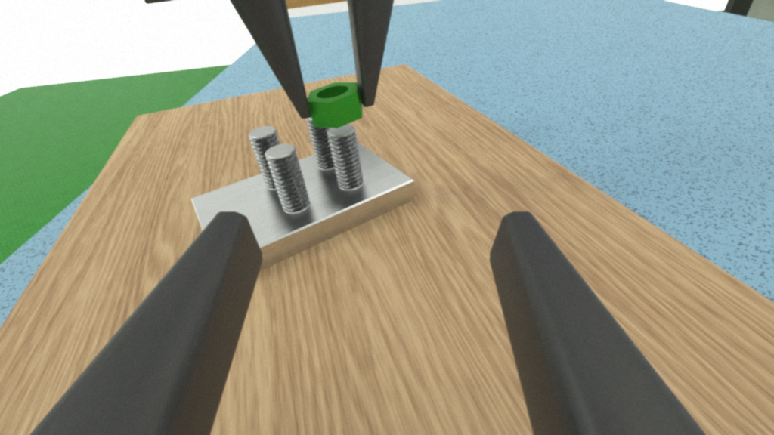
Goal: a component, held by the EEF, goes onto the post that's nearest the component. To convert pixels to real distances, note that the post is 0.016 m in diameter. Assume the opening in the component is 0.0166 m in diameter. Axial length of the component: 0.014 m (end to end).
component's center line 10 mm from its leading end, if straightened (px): (335, 98)
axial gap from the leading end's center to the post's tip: 7.7 mm
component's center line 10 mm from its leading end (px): (334, 98)
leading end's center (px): (339, 116)

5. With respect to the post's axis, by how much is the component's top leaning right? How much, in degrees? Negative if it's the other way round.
-4.4

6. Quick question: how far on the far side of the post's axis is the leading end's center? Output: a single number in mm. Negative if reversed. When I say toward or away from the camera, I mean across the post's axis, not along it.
-1.0
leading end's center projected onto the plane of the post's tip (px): (341, 130)
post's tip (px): (341, 129)
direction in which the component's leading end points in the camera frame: [0.17, 0.77, 0.61]
